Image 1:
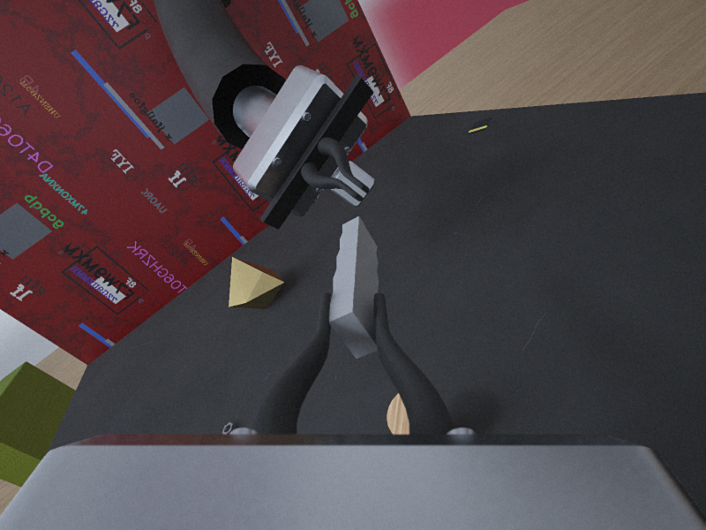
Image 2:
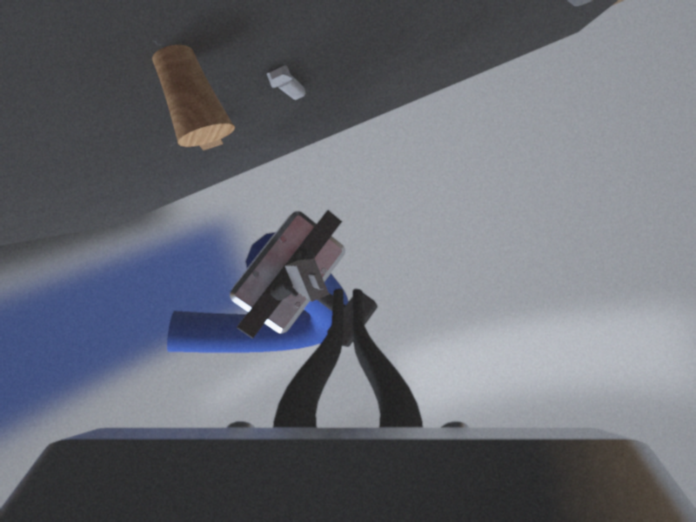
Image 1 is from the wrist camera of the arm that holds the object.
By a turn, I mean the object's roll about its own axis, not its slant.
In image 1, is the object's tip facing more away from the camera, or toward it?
away

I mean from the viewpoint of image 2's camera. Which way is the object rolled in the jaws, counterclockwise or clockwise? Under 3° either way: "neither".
clockwise

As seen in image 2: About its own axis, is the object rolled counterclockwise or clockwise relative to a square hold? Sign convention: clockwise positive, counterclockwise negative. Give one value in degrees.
30
